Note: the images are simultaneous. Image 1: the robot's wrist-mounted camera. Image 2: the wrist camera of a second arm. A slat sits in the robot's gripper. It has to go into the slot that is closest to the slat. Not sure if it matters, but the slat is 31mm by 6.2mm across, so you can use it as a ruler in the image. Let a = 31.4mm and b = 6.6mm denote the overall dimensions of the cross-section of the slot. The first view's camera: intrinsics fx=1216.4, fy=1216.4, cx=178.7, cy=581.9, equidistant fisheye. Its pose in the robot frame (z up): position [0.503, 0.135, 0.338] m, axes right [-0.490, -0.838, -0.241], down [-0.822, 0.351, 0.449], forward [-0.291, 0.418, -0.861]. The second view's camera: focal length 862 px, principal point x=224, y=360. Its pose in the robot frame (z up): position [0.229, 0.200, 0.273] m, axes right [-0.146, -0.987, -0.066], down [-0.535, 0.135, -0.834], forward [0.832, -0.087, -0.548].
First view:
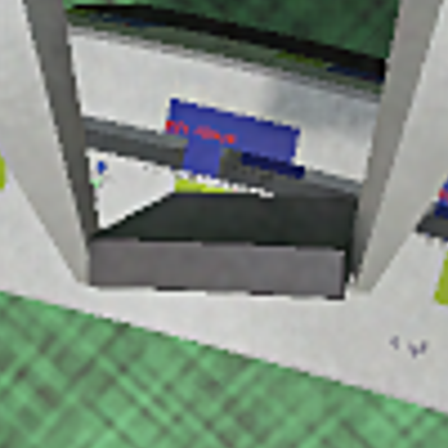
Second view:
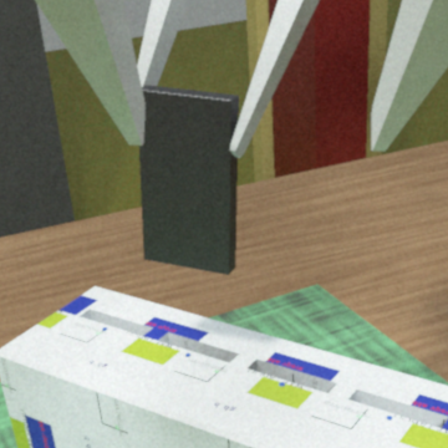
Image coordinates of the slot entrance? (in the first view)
x=298, y=182
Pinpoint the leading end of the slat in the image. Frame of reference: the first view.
x=268, y=212
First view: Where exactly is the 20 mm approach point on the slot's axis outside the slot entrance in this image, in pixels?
x=281, y=199
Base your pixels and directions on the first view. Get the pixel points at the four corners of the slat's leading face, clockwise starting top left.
x=174, y=190, x=364, y=199, x=362, y=236, x=174, y=227
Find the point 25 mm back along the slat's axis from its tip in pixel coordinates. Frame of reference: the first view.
x=248, y=232
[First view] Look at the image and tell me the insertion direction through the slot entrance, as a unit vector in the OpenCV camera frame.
[0.24, -0.45, 0.86]
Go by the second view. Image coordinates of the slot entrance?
x=197, y=347
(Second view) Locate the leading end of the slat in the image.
x=189, y=263
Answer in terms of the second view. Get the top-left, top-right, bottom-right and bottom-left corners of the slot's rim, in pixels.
x=157, y=340, x=168, y=332, x=239, y=353, x=229, y=363
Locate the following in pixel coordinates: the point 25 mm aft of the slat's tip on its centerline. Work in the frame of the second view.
x=188, y=193
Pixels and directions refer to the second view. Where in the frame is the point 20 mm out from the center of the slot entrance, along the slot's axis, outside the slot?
x=193, y=298
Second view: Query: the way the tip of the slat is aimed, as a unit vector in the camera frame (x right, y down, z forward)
[-0.01, 0.85, 0.52]
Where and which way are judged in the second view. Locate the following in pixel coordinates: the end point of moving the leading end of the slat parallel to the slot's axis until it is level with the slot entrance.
x=197, y=347
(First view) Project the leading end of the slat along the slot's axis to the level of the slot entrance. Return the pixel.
x=298, y=183
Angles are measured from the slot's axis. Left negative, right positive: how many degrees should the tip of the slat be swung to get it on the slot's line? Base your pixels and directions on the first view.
3.4°
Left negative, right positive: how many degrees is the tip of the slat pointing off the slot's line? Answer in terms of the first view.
-3.4°
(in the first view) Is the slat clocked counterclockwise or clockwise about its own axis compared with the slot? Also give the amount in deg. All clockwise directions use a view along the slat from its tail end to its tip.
11.7° counterclockwise
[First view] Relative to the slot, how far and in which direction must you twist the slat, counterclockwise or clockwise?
Twist it 11.7° clockwise.
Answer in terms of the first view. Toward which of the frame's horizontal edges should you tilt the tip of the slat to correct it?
Toward the top edge
